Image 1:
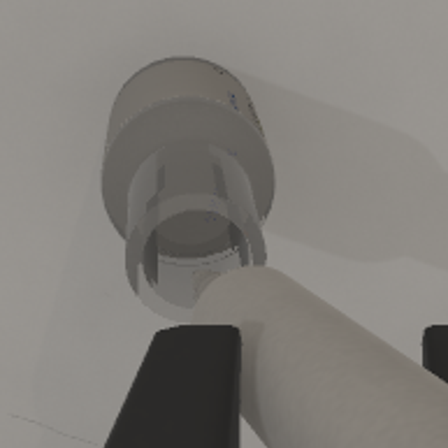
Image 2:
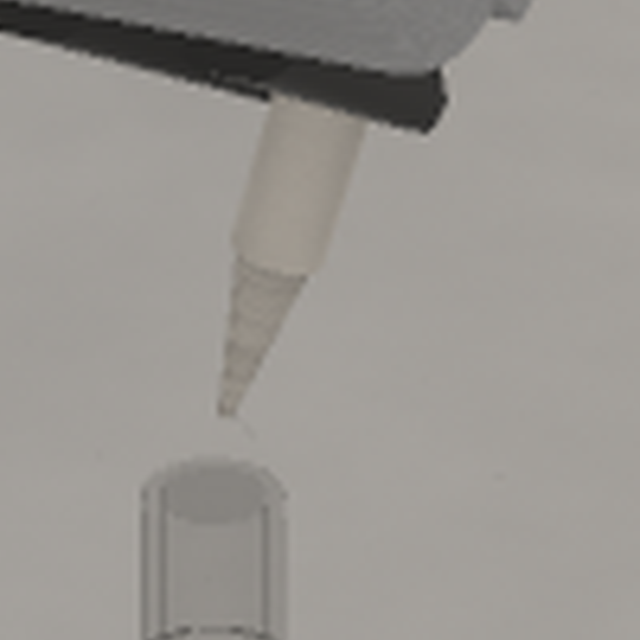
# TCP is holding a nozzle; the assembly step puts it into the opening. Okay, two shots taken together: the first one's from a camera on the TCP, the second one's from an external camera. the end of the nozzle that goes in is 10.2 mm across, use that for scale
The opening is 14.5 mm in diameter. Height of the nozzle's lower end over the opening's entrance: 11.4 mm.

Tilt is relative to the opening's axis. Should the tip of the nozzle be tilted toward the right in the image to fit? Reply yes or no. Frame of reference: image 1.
yes

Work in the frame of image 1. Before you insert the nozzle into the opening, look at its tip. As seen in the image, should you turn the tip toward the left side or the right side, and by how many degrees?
The right side, 11 degrees
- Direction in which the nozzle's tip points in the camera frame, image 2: [-0.27, 0.83, 0.48]
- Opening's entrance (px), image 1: [196, 260]
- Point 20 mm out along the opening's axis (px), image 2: [214, 364]
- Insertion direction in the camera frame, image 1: [-0.15, -0.32, 0.93]

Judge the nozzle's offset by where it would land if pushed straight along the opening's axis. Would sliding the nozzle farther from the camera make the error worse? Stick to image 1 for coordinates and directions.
No

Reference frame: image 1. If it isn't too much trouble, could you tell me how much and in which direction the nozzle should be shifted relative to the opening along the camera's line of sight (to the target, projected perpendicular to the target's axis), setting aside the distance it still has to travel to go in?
2.2 mm away from the camera
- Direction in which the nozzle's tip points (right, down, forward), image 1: [-0.33, -0.12, 0.94]

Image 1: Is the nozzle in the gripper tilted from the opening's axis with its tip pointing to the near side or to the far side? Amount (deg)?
Far side, 10°

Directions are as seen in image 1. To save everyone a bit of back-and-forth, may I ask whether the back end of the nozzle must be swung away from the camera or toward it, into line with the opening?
Away
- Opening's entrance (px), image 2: [214, 495]
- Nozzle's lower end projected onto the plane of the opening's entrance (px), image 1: [195, 244]
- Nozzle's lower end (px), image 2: [225, 414]
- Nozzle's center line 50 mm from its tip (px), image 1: [329, 398]
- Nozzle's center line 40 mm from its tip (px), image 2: [308, 149]
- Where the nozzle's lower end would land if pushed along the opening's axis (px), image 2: [224, 488]
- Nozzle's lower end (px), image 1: [199, 278]
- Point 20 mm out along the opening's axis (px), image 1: [202, 324]

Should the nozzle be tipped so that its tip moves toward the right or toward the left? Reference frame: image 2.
Its tip should move toward the right.

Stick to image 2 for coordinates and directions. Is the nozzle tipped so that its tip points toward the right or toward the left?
Its tip points toward the left.

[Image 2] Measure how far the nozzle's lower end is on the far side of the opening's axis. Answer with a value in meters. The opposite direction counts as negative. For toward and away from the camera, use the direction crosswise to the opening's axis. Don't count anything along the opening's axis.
+0.0017

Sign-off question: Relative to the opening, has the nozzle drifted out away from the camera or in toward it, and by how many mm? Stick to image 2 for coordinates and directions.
Out away from the camera, 1.7 mm
